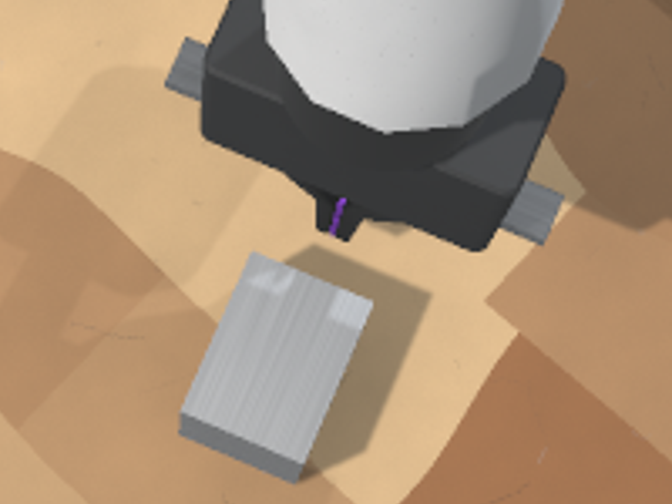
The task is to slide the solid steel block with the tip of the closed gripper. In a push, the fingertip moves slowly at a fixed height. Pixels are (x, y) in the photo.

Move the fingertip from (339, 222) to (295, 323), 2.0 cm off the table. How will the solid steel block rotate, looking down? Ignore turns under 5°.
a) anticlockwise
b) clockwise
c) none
c
